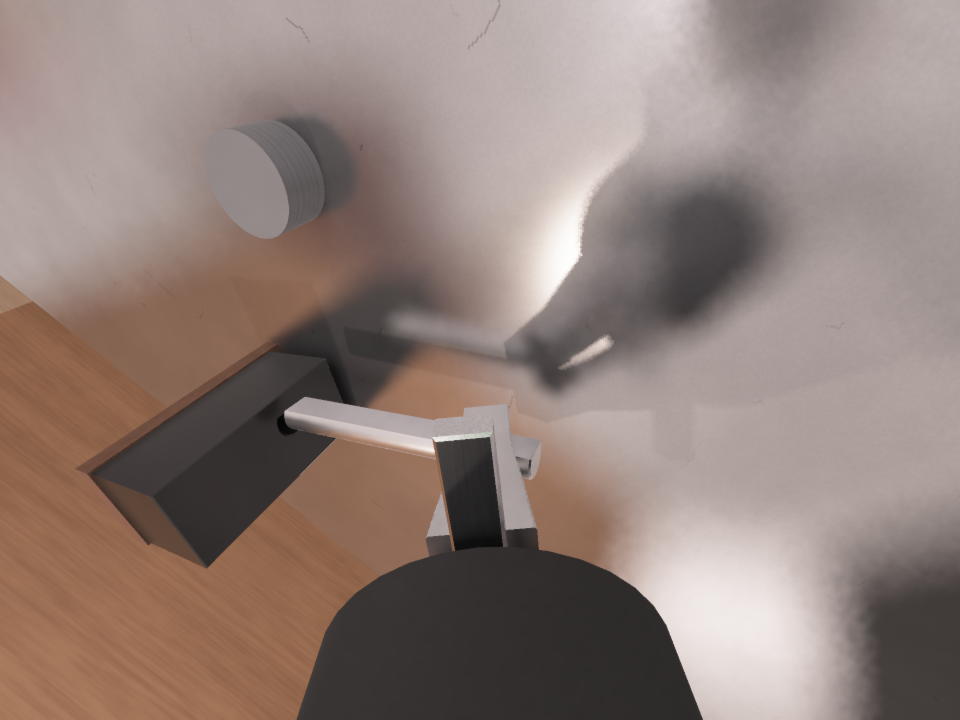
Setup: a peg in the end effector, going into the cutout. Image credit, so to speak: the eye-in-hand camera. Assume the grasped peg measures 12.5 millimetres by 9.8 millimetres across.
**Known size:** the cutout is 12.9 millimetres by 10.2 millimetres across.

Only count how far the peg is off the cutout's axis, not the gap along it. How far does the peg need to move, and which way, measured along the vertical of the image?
3 mm toward the bottom

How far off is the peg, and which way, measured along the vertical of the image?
3 mm toward the top

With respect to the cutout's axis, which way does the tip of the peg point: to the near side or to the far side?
near side

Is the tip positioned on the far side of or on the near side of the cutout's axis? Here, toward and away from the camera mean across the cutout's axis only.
near side

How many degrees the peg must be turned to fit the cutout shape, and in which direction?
8° counterclockwise

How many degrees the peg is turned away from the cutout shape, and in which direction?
8° clockwise

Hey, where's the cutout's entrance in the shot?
(292, 418)

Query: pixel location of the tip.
(296, 411)

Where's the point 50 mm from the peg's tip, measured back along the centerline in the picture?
(415, 435)

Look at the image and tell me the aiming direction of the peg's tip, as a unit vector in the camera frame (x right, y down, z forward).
[-0.93, -0.12, 0.34]

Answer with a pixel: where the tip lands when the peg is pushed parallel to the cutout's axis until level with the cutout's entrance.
(281, 408)
